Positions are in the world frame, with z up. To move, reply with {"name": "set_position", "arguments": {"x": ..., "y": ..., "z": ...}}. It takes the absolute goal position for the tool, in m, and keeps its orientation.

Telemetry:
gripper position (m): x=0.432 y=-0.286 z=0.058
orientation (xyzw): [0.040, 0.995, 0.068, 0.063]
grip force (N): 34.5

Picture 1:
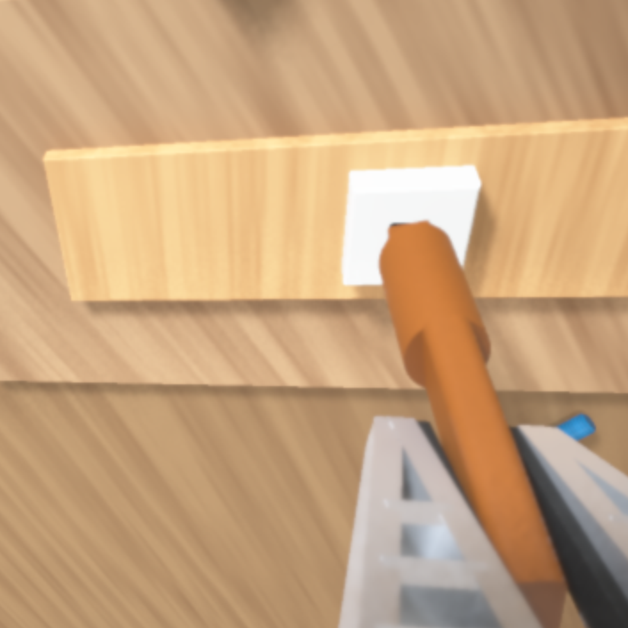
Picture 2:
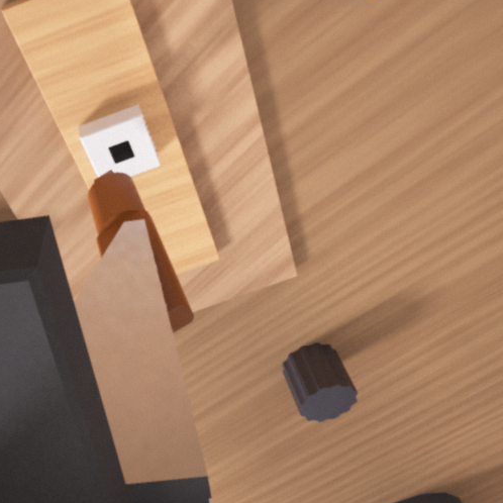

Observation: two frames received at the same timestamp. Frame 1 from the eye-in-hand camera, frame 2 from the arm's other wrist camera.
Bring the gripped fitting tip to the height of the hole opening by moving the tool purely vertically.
{"name": "set_position", "arguments": {"x": 0.432, "y": -0.286, "z": 0.049}}
